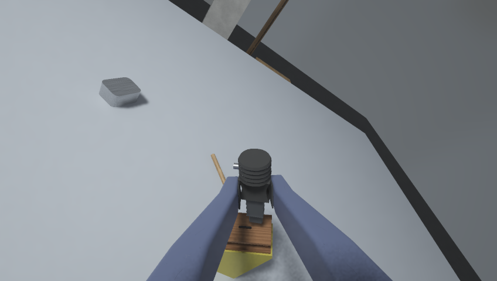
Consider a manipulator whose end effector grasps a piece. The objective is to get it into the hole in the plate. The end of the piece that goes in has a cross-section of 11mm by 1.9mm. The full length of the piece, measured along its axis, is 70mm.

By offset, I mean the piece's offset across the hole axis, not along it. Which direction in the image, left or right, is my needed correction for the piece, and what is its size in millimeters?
Left, 9.1 mm
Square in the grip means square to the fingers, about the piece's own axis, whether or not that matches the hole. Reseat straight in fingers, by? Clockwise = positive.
-12°
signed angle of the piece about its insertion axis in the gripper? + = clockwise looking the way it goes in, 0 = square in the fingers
+12°
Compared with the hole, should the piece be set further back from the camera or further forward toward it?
Further back
